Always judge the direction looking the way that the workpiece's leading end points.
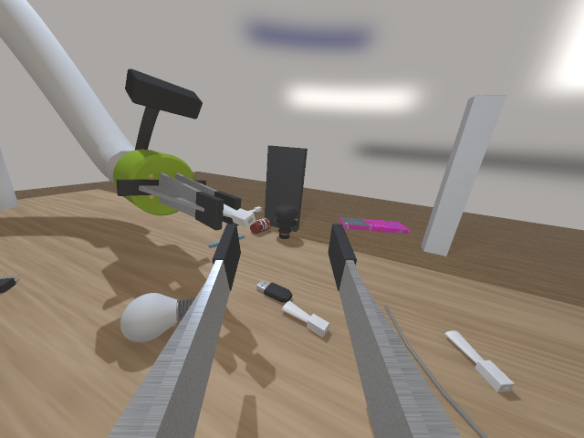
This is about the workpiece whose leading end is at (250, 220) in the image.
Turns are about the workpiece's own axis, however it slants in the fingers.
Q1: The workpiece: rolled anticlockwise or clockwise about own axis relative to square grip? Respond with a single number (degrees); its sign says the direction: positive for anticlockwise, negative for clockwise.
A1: -25

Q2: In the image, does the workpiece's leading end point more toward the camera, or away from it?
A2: Toward

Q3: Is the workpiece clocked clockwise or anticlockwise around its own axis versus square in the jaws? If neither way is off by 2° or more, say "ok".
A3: Clockwise
